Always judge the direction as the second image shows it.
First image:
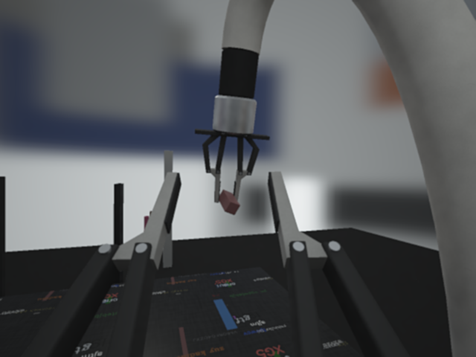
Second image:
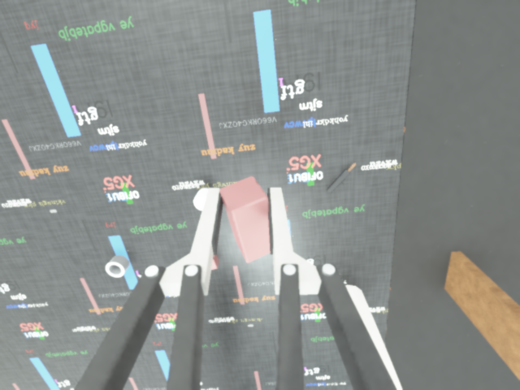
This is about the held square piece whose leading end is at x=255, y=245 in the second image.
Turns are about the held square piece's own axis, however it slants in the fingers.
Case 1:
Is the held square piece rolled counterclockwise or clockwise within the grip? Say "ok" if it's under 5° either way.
Counterclockwise
